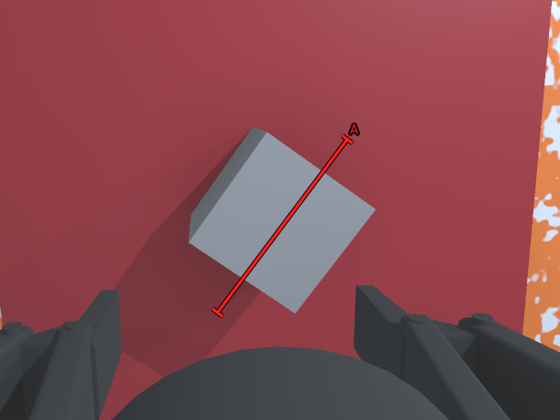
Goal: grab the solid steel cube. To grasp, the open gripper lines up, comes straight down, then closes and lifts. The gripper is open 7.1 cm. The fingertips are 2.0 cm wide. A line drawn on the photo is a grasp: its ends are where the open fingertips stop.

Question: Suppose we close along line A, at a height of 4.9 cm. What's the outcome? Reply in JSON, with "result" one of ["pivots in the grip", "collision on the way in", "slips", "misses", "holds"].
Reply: {"result": "misses"}
